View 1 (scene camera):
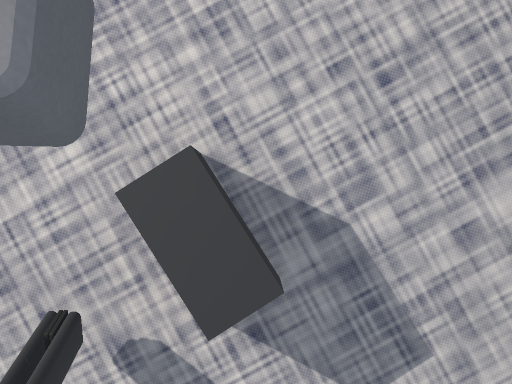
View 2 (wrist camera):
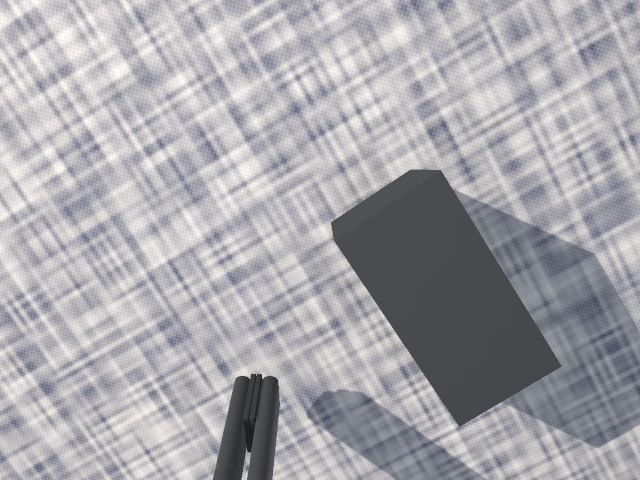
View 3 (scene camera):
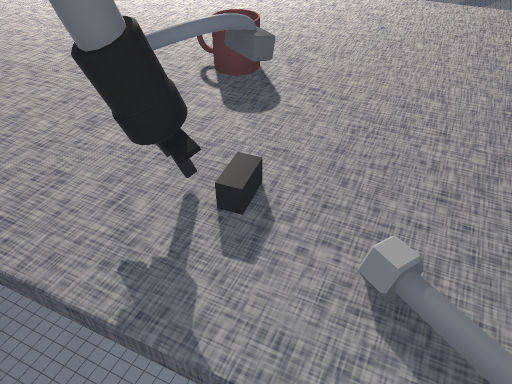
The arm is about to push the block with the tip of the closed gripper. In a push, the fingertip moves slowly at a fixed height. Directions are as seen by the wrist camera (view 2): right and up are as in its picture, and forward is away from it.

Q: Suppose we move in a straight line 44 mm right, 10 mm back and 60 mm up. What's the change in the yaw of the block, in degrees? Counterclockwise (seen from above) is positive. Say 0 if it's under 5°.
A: -43

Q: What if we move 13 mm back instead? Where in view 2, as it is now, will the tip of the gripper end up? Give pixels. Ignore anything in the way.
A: [251, 406]

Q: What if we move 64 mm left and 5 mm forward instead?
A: [60, 385]
